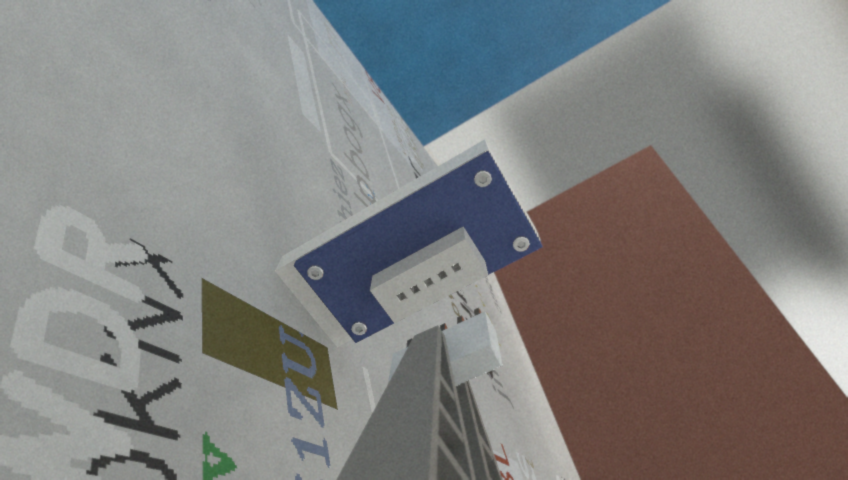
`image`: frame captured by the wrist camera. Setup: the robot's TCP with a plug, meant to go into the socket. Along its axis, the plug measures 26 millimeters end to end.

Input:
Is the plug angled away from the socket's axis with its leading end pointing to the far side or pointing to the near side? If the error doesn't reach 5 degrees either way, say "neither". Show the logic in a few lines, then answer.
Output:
If it were straight, the plug would be seen about 34° from end-on
It's seen about 27° from end-on
Its rear end leans 34 - 27 = 7° to the near side, so its leading end points to the far side
=> Far side

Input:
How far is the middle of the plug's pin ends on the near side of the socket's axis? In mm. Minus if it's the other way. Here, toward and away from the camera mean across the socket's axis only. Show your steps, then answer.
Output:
Leading end at (443, 326), socket at (428, 282)
Gap along the axis ≈ 28.2 mm
Pushed straight in, it lands at (440, 275)
Its miss has a component of 6.7 px to the near side
Scale that way ≈ 2.75 px/mm
Offset = 6.7 / 2.75 = 2.4 mm
=> 2.4

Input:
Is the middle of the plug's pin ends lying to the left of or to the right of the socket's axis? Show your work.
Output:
Leading end at (443, 326), socket at (428, 282)
Gap along the axis ≈ 28.2 mm
Pushed straight in, it lands at (440, 275)
Its miss has a component of 12.5 px right
Scale that way ≈ 3.15 px/mm
Offset = 12.5 / 3.15 = 4.0 mm
=> Right
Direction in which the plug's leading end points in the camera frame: [0.03, -0.31, 0.95]
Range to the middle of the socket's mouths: 17.7 cm
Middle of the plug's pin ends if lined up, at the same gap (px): (429, 334)
